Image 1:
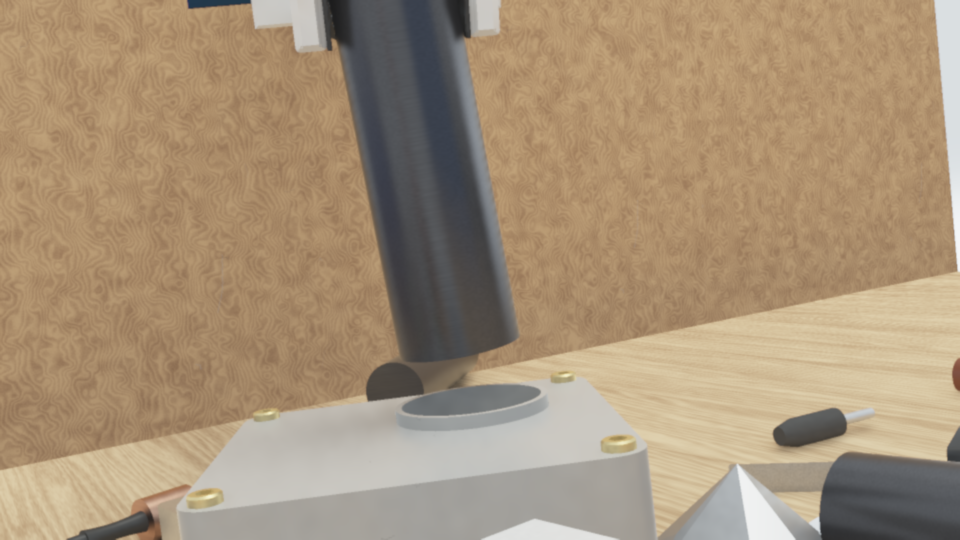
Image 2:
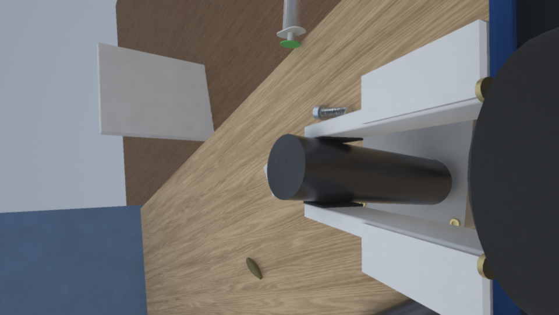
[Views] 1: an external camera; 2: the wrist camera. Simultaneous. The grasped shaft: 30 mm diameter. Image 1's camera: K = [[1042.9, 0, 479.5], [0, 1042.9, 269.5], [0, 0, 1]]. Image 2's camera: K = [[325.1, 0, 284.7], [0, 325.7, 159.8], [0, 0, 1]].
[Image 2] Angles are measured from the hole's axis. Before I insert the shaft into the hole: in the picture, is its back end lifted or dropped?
Lifted

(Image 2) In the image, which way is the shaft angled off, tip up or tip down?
Tip down

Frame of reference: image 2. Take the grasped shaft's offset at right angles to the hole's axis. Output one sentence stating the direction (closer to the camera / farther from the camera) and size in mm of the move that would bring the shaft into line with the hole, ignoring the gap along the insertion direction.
Move it 12.4 mm farther from the camera.

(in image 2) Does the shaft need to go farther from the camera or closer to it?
Farther from the camera, by 12.4 mm.

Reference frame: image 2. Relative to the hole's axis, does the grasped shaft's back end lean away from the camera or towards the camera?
away

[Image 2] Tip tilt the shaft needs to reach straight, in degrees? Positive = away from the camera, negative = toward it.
+2°

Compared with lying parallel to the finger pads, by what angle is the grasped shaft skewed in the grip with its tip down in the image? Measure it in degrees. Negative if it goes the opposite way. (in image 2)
5
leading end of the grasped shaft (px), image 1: [459, 345]
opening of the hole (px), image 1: [471, 399]
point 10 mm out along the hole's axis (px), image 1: [466, 357]
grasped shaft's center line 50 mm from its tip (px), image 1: [420, 143]
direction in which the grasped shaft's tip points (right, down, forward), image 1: [0.18, 0.98, 0.12]
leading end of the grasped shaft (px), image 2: [429, 182]
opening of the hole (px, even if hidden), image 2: [420, 180]
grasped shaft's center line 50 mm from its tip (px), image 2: [379, 176]
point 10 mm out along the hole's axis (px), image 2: [412, 181]
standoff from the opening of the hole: 11.1 mm
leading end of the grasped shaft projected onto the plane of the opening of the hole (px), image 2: [438, 181]
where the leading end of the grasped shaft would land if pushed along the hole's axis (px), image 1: [465, 390]

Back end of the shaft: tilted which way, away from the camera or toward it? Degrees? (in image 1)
Toward the camera, 3°
